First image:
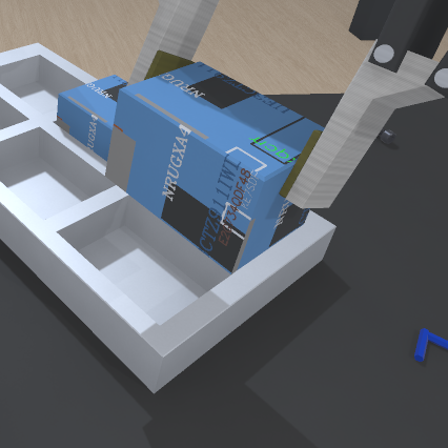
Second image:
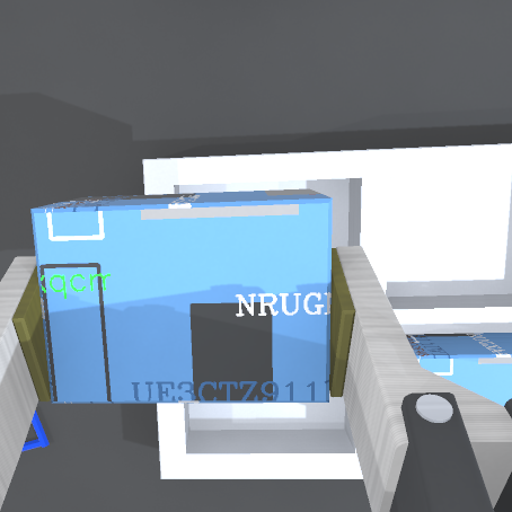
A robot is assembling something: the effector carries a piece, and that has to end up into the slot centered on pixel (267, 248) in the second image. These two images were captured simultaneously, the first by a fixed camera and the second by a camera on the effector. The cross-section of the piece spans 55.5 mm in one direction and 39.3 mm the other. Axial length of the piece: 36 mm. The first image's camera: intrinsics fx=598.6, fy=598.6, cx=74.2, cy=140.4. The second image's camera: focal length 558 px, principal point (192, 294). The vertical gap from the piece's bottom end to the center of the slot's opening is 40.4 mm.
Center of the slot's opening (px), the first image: (142, 251)
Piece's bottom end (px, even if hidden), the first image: (201, 201)
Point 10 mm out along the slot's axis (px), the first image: (146, 233)
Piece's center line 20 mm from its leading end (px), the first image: (214, 153)
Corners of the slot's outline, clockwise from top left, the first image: (56, 231), (129, 194), (233, 273), (159, 325)
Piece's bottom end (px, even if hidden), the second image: (197, 271)
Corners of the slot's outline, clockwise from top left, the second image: (173, 185), (361, 177), (358, 310), (179, 314)
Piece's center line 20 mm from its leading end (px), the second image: (189, 289)
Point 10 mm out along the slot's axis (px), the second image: (269, 253)
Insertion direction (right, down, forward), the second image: [0.07, -0.21, 0.97]
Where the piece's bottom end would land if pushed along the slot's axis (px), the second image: (204, 250)
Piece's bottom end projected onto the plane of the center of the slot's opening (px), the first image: (180, 283)
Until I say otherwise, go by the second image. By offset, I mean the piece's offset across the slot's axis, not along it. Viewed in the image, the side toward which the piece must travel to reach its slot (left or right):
Right
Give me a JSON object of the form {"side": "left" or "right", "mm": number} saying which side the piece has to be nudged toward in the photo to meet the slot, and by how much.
{"side": "right", "mm": 20}
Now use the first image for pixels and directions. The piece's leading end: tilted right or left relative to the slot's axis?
Left
